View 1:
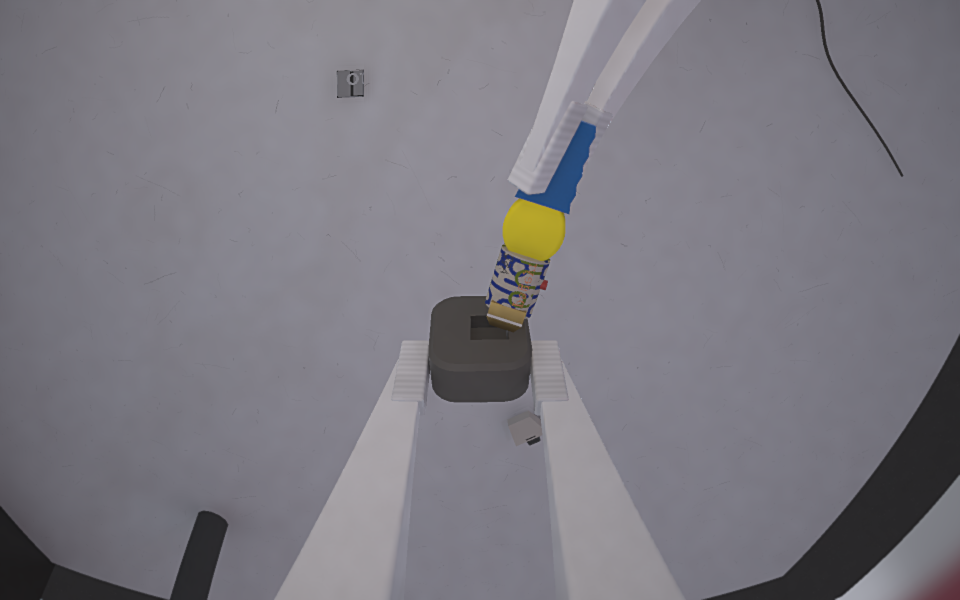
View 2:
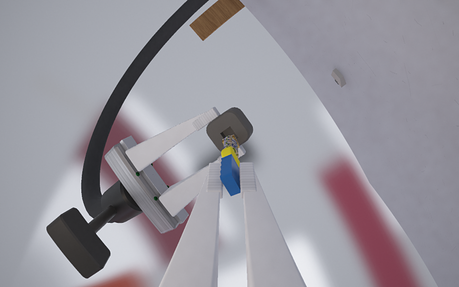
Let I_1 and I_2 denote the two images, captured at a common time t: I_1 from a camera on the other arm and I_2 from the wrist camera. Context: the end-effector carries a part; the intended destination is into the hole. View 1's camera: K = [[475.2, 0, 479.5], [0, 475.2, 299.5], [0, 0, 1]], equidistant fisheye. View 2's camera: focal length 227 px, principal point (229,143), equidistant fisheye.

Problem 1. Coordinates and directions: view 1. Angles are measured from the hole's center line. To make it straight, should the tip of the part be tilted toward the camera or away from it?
The tip should be tilted 11.4° away from the camera.

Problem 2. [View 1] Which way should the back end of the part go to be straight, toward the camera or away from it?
Toward the camera, by 11.4°.

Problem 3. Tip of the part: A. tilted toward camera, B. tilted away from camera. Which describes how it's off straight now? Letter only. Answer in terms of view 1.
A

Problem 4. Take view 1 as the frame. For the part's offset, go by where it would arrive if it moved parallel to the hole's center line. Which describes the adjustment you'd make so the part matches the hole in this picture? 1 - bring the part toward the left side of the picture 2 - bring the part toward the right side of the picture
1

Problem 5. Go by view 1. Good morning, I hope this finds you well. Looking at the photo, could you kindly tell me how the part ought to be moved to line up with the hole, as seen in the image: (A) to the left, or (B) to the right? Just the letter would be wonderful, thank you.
A

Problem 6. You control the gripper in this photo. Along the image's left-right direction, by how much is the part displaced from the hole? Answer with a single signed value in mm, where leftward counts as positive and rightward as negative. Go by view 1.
-4 mm

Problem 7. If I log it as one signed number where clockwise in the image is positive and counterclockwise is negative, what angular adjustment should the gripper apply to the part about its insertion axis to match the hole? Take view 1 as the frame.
-13.2°

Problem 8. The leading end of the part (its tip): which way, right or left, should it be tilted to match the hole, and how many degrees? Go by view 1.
Right, 14.3°

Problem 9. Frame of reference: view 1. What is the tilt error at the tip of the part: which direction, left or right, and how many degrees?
Left, 14.3°

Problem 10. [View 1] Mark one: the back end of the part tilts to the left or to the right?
right

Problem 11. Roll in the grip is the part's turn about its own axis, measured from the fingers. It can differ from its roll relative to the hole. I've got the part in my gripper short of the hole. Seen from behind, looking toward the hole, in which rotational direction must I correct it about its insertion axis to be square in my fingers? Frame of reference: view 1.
Clockwise

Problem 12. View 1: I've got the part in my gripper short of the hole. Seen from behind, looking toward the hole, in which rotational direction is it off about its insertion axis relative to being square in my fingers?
Counter-clockwise

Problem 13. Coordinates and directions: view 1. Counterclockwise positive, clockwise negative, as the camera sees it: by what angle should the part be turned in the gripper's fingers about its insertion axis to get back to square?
-24.8°
